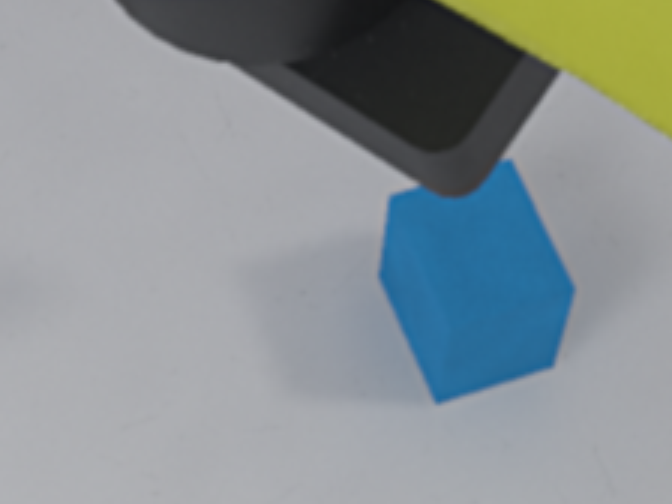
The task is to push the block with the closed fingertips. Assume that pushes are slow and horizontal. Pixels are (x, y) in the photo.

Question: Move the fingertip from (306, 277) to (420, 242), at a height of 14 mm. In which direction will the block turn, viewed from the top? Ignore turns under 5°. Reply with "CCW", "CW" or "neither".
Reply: CW
